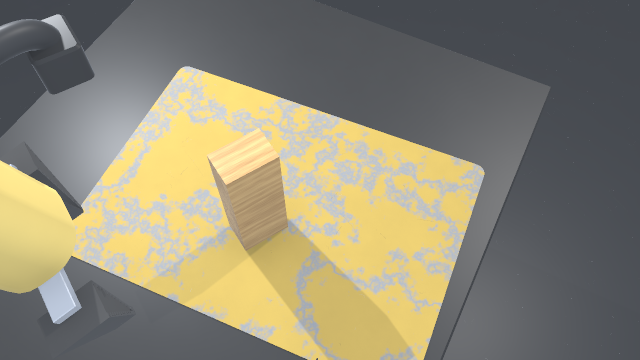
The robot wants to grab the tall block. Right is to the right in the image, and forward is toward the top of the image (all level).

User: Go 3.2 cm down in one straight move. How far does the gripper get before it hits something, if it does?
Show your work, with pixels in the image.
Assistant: Path of the gripper's tip: (97, 264) to (113, 281)
Height above the table: 15.5 cm to 12.3 cm
Nothing is in the way.
Answer: All the way
